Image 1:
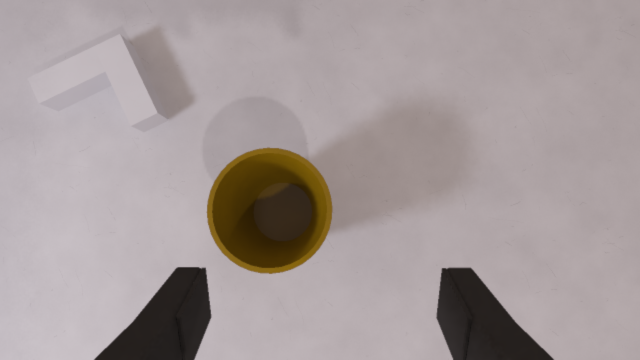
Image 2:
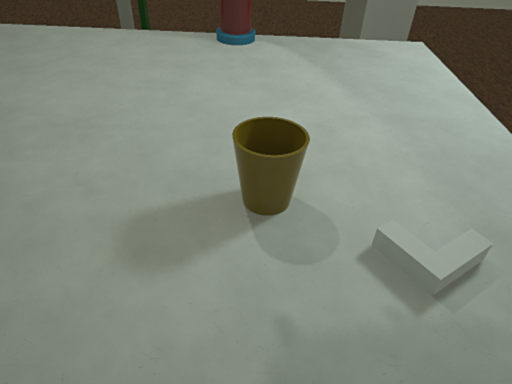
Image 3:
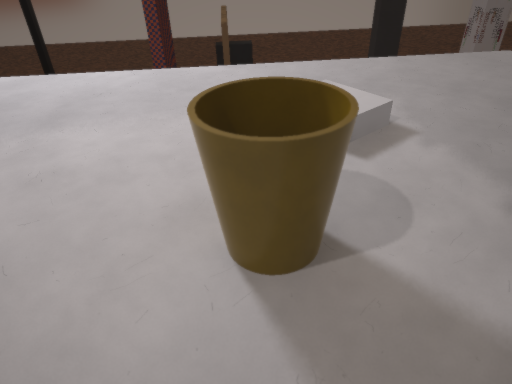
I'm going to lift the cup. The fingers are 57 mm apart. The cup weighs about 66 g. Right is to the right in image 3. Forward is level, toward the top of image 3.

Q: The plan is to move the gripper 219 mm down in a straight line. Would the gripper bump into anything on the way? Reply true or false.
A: true
